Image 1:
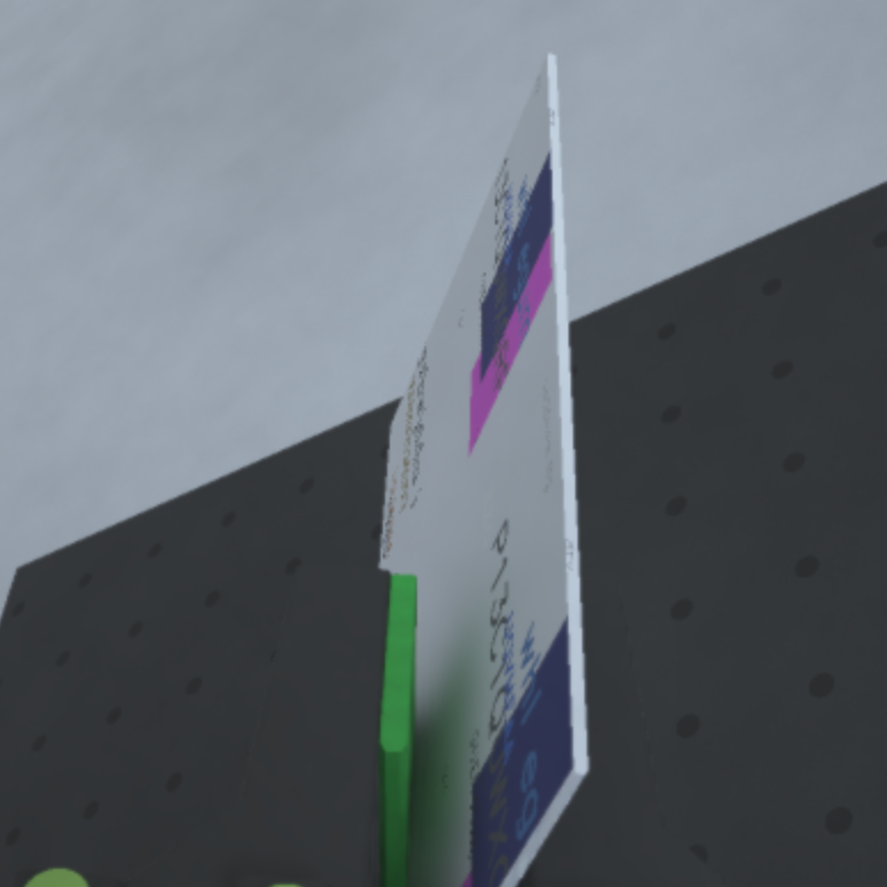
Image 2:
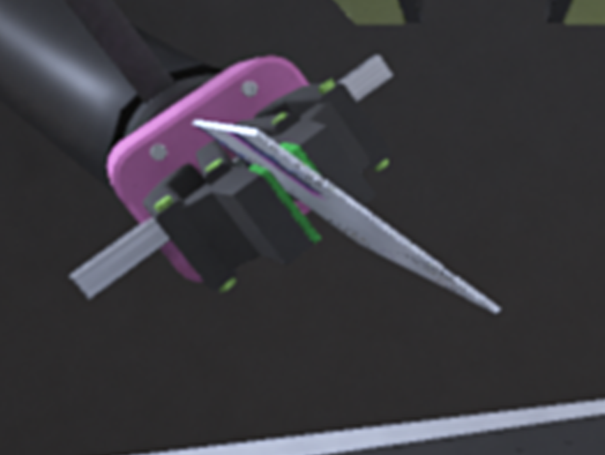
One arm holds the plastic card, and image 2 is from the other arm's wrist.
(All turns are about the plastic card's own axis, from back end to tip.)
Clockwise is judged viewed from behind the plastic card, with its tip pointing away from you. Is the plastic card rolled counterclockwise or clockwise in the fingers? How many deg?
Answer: clockwise, 17 deg

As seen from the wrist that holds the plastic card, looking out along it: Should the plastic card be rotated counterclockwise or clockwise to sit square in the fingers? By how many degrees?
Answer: counterclockwise, 17 deg
